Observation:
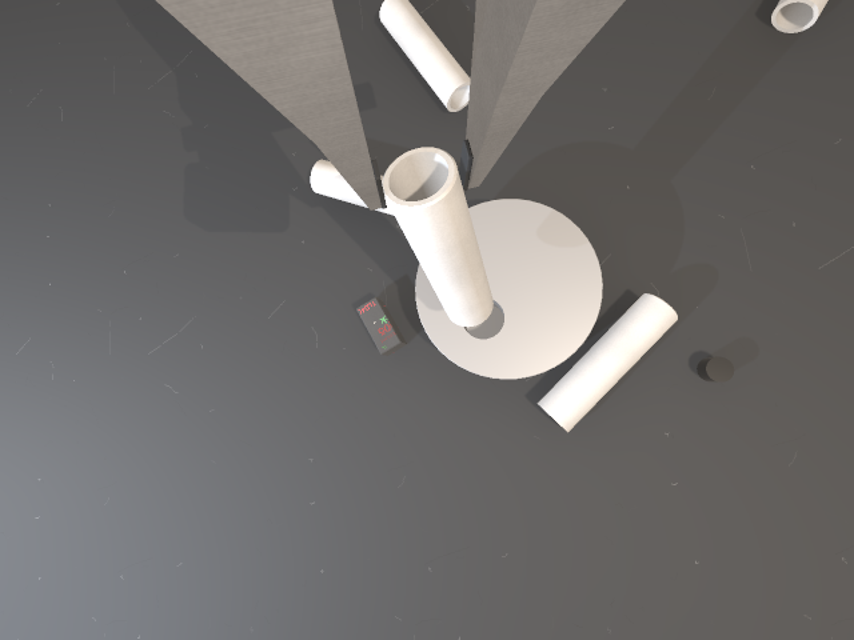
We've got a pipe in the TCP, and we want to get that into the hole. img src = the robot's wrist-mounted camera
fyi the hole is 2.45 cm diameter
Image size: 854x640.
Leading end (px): (469, 304)
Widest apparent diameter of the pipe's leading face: 48 px
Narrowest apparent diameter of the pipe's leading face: 43 px
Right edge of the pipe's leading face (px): (493, 303)
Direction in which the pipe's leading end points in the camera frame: [0.26, 0.39, 0.89]

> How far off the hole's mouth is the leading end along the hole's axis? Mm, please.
Unclear when looking along the axis: probably 26 to 52 mm. A look from the side would help.
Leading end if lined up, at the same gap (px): (478, 308)
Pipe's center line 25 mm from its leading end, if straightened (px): (464, 295)
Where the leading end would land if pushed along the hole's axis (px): (474, 315)

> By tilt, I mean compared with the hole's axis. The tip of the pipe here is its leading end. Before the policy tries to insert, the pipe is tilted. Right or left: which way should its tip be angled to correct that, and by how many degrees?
Left, 4 degrees

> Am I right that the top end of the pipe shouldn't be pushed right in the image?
No

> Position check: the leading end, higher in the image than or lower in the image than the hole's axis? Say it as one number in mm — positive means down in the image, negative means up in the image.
-2.0

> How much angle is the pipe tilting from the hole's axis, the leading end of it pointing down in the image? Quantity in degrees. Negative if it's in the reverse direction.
16
